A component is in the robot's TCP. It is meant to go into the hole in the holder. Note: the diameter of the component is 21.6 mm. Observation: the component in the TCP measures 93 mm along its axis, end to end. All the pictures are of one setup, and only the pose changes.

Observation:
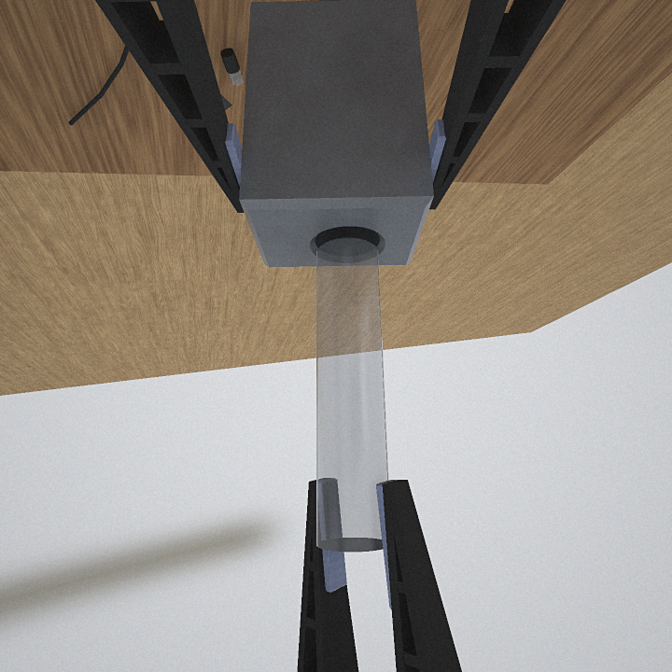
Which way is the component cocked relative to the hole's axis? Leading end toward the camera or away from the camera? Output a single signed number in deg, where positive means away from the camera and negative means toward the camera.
0.0

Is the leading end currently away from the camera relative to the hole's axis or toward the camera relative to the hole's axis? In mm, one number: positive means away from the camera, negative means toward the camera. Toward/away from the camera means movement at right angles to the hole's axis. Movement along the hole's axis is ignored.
-0.2

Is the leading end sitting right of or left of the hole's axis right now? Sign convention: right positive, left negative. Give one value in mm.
-0.2
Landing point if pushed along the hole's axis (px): (347, 246)
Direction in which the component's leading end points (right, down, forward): [-0.01, -0.96, 0.28]
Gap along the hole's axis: 2.1 mm

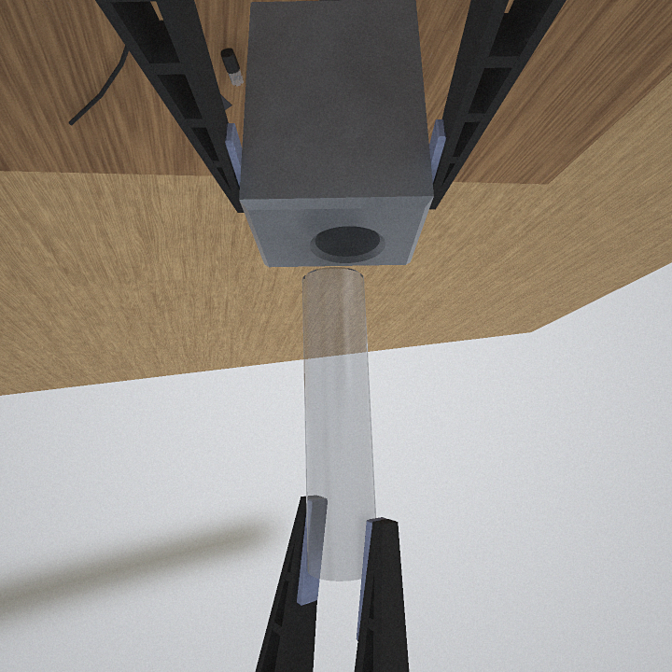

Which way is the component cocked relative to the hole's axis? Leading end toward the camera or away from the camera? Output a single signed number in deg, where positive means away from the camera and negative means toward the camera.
-4.3

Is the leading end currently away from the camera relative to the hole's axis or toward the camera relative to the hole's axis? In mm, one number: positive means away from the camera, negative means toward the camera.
2.3

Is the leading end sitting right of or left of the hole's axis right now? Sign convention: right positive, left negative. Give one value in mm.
-5.3
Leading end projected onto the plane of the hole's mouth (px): (332, 249)
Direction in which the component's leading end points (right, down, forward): [-0.04, -0.98, 0.21]
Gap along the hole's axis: 10.7 mm

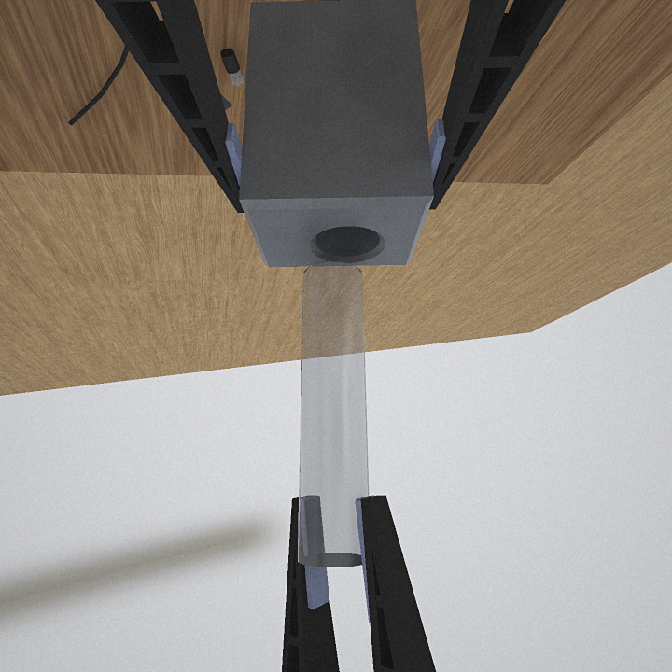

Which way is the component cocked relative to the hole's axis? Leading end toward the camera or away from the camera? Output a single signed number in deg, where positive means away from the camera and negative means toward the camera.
1.5

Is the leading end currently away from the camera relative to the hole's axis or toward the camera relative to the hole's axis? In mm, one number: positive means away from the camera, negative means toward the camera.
6.9

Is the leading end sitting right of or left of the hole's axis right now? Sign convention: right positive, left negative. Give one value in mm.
-5.4
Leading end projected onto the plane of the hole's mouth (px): (332, 255)
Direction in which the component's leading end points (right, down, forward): [-0.01, -0.95, 0.31]
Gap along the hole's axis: 7.0 mm

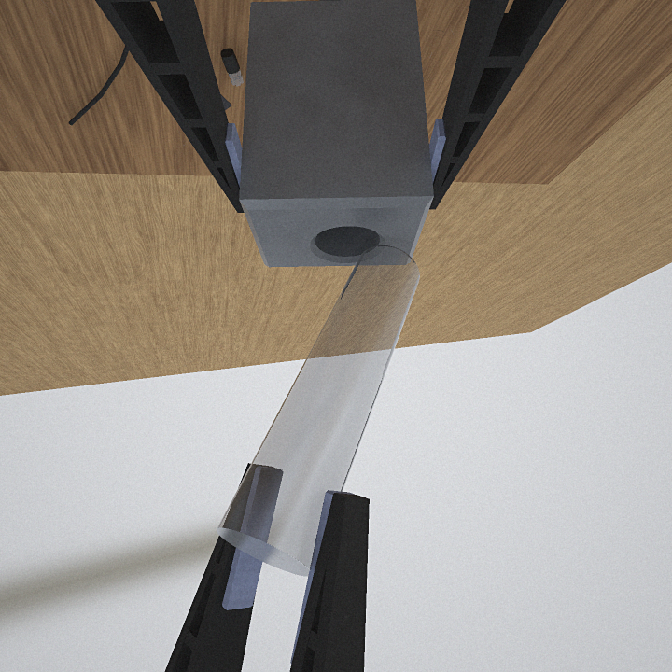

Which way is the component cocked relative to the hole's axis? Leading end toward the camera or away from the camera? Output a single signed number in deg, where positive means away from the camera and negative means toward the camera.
25.6

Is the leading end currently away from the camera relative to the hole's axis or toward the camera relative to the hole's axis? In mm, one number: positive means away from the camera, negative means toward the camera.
-1.3

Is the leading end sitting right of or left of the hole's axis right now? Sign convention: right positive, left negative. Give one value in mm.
13.8
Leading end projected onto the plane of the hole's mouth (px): (387, 242)
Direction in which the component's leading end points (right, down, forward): [0.35, -0.72, 0.60]
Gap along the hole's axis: 10.6 mm

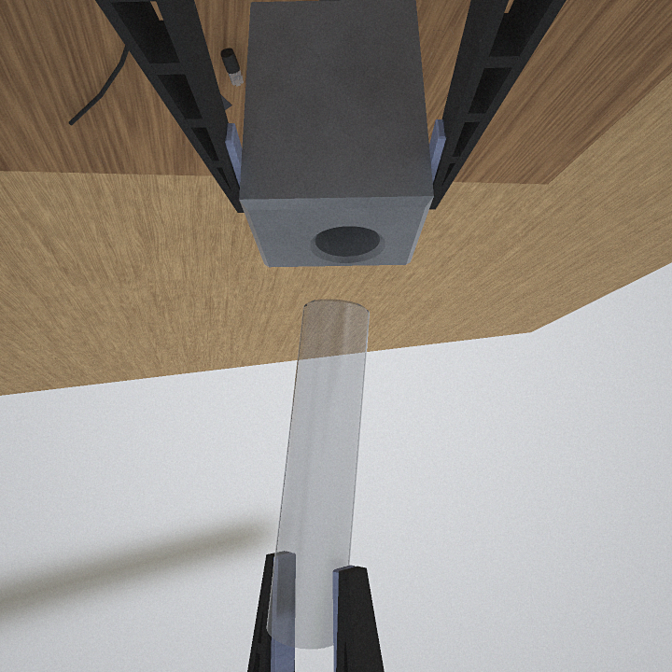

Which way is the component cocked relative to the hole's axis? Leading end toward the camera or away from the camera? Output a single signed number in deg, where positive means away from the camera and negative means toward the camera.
-4.1

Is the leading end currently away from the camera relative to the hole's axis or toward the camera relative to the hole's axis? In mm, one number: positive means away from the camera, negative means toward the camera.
-4.4

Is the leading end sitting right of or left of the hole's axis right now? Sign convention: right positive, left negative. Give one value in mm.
-4.0
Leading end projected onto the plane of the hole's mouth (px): (335, 240)
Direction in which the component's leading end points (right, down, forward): [0.09, -0.97, 0.21]
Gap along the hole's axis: 24.6 mm

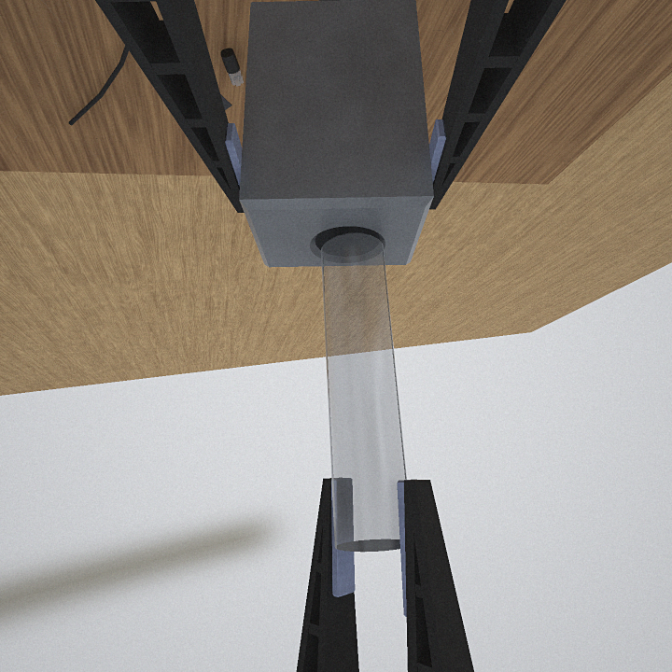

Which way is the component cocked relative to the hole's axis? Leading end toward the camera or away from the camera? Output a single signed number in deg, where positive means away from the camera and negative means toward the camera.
2.2

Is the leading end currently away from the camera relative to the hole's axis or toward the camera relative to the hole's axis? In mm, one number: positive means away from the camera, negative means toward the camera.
-1.5

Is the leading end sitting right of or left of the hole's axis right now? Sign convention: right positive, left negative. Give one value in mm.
1.5
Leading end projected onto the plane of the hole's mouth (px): (351, 244)
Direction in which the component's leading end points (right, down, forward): [-0.05, -0.95, 0.32]
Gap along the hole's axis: 1.6 mm

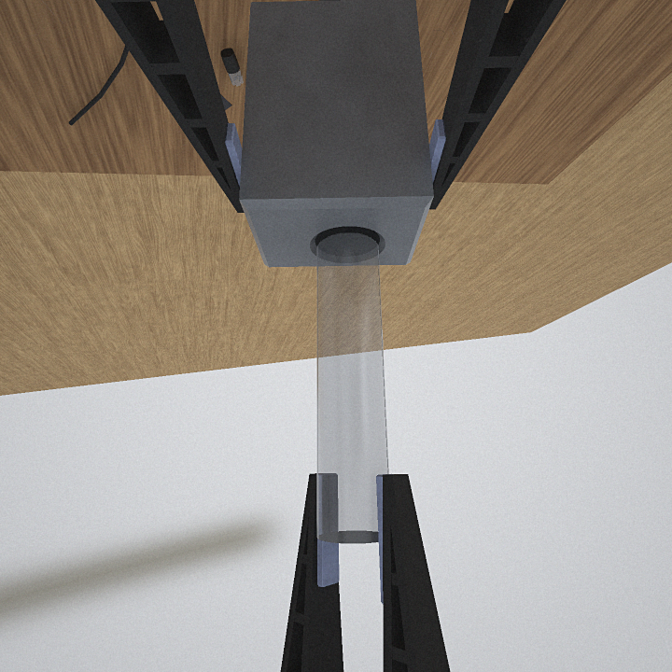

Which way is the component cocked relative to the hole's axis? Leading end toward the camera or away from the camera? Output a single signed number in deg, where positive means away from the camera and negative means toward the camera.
0.0

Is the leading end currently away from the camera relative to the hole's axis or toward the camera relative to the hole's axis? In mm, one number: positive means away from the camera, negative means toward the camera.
0.0

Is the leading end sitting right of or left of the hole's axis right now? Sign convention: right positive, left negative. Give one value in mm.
0.0
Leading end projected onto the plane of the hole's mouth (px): (347, 246)
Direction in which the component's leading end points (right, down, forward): [-0.01, -0.96, 0.28]
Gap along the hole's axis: 0.2 mm

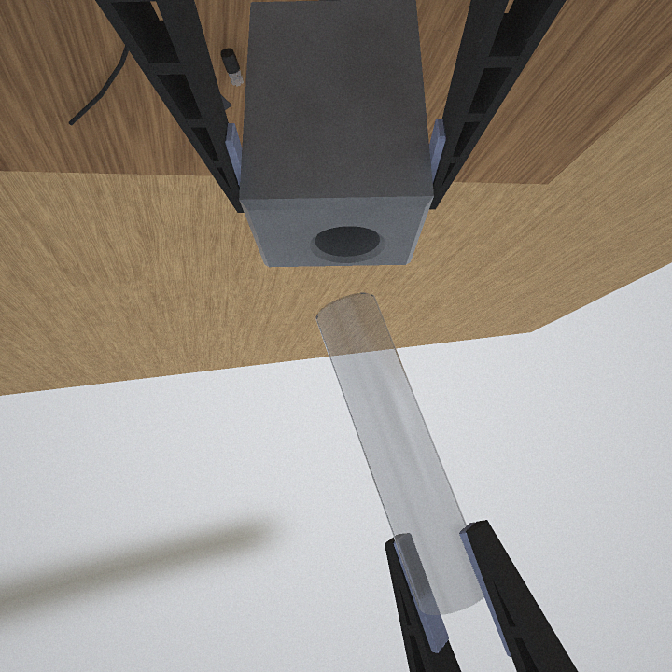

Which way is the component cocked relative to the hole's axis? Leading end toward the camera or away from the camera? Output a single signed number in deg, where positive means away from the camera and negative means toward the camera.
-1.8

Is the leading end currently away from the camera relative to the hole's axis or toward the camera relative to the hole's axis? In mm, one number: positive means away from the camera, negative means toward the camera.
2.3

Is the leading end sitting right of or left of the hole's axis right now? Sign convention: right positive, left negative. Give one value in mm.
-1.5
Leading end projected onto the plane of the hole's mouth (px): (343, 249)
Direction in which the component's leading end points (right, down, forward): [-0.33, -0.91, 0.25]
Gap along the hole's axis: 21.5 mm
